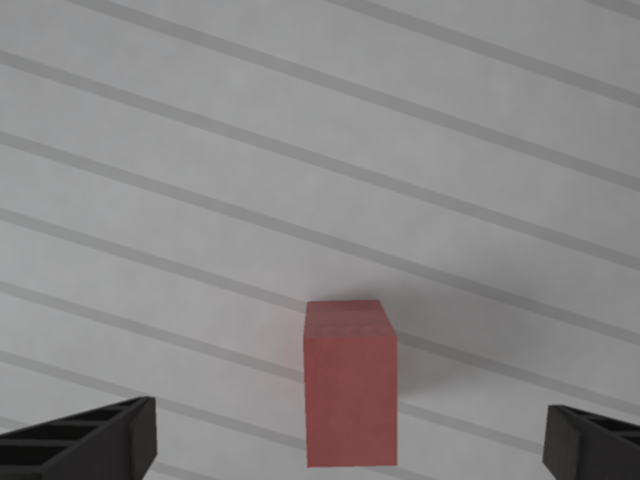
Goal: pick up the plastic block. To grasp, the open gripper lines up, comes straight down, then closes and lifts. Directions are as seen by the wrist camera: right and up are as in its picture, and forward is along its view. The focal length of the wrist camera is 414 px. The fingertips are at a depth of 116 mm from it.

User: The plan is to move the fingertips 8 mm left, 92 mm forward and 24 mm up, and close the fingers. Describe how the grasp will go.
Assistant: It slips out as the fingers close.

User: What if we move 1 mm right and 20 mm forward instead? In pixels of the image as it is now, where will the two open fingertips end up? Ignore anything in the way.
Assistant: (184, 398) and (515, 405)

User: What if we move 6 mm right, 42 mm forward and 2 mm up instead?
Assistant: (215, 372) and (500, 377)

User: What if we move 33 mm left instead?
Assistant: (40, 425) and (428, 433)

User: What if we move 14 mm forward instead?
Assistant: (174, 405) and (520, 412)
